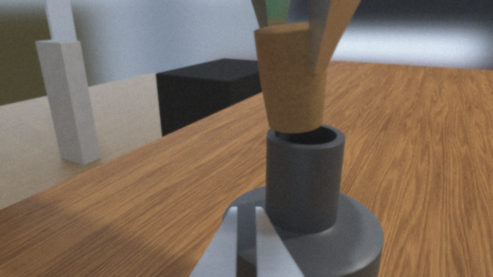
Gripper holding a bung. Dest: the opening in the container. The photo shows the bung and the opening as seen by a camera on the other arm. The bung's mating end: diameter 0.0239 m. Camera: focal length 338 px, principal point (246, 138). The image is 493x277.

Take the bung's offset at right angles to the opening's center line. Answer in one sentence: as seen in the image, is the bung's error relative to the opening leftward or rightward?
Its error is leftward.
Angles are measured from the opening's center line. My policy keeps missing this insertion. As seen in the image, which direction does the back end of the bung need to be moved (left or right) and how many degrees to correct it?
Right, 5 degrees
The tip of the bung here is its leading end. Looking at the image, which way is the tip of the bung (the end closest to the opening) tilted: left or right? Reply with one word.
right
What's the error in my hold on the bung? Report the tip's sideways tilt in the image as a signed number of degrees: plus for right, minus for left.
5°
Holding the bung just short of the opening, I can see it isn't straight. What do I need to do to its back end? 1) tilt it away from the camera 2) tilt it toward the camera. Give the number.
1
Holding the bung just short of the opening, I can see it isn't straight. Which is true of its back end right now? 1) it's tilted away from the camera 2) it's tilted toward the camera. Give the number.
2
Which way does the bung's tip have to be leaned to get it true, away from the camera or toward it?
Toward
